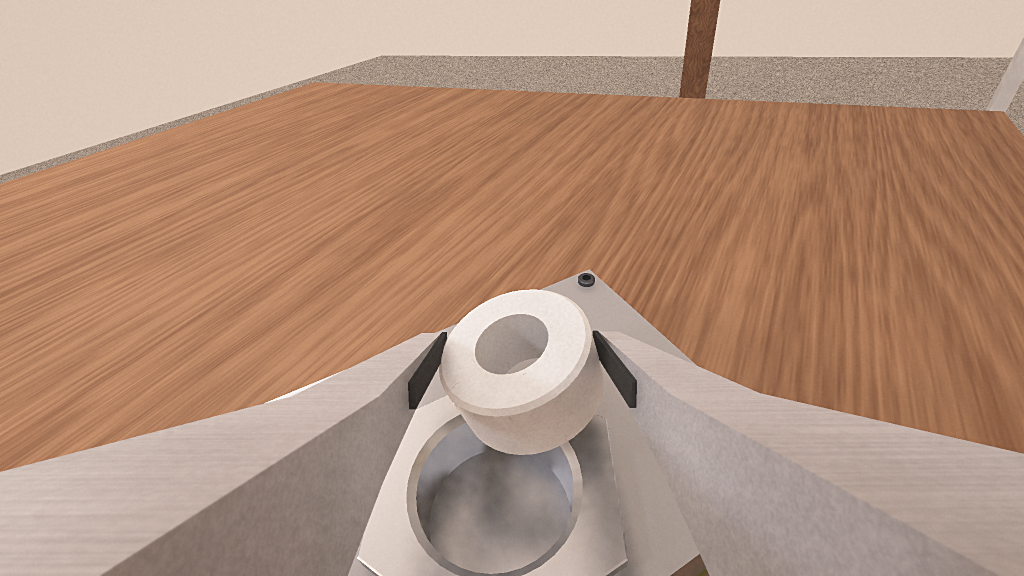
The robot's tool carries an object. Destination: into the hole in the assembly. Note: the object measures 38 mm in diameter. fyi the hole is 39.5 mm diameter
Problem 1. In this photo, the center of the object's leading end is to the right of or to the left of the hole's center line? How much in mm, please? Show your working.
Leading end at (531, 386), hole at (494, 480)
Gap along the axis ≈ 11.1 mm
Pushed straight in, it lands at (532, 410)
Its miss has a component of 44.2 px to the right
Scale that way ≈ 3.79 px/mm
Offset = 44.2 / 3.79 = 11.7 mm
Final answer: 11.7 mm right
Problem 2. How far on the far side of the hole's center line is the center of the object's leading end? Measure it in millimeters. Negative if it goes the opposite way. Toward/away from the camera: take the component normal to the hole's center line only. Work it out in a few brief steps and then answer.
Leading end at (531, 386), hole at (494, 480)
Gap along the axis ≈ 11.1 mm
Pushed straight in, it lands at (532, 410)
Its miss has a component of 66.1 px further from the camera
Scale that way ≈ 3.48 px/mm
Offset = 66.1 / 3.48 = 19.0 mm
Final answer: 19.0
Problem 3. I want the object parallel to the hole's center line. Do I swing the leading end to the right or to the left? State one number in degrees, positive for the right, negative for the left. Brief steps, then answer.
Leading end at (531, 386)
10 mm back along its center line: (520, 363)
If it were straight, that would be at (530, 362)
The difference has a component of 10.0 px to the left
At about 4.0 px/mm, that's 10.0 / 4.0 = 2.5 mm
Its rear end leans asin(2.5 / 10) = 14° that way, so its leading end points to the right
Final answer: -14
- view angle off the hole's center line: 26°
